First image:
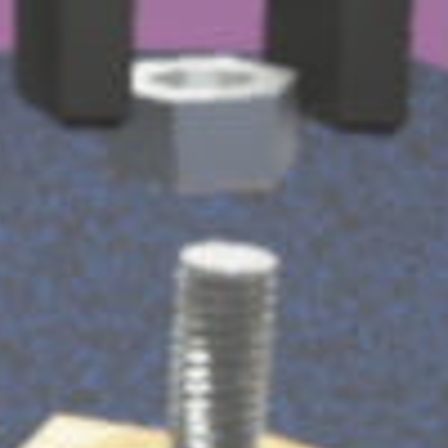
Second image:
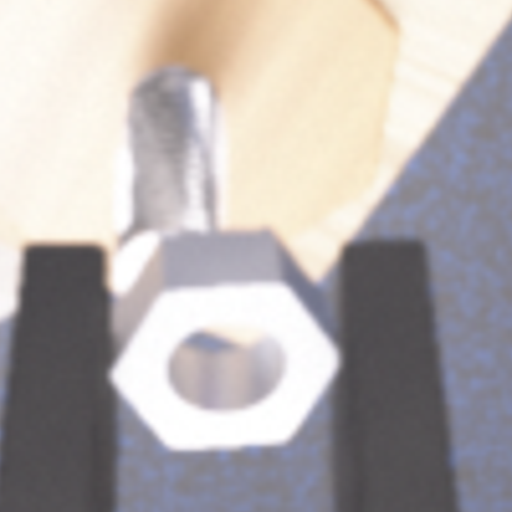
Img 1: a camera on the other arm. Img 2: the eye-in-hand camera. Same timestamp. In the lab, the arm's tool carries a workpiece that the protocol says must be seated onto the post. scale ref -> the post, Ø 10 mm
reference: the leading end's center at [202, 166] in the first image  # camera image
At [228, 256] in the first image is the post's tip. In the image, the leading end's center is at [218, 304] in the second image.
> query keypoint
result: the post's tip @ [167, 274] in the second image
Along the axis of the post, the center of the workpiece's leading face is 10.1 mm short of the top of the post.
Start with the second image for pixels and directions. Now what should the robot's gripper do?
Swing the workpiece's rear end 5° left and 2° away from the camera, pivoting on its leading end. Move the workpiece 4.4 mm left and 4.9 mm away from the camera. Then guide it straight on.
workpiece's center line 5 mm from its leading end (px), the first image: [201, 114]
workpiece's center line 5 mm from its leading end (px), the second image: [223, 341]
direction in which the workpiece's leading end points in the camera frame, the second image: [-0.08, -0.46, 0.88]
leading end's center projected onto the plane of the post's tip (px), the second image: [218, 232]
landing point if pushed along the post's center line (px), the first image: [195, 270]
